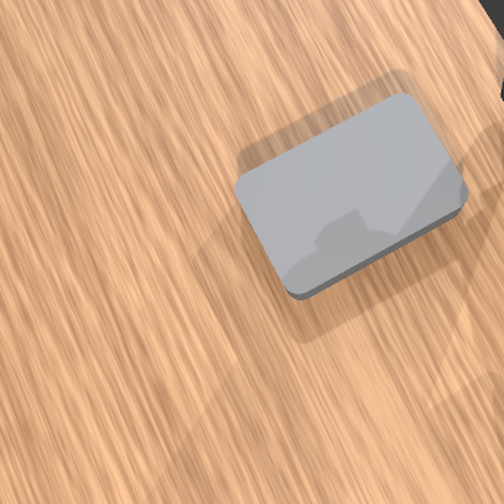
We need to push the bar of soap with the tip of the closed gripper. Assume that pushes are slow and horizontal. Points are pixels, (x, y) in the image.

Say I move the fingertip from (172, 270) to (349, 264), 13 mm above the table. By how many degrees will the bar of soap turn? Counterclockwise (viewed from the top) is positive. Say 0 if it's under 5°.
20
